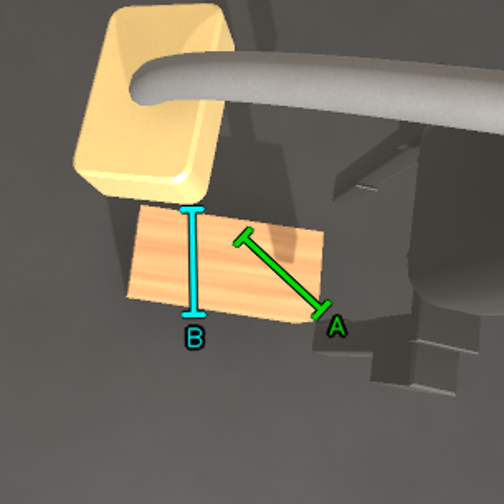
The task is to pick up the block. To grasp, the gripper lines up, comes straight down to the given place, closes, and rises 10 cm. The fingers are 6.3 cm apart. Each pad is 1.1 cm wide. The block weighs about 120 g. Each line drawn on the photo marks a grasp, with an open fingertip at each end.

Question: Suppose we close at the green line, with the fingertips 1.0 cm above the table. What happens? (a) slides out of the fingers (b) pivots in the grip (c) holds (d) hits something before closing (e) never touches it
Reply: d
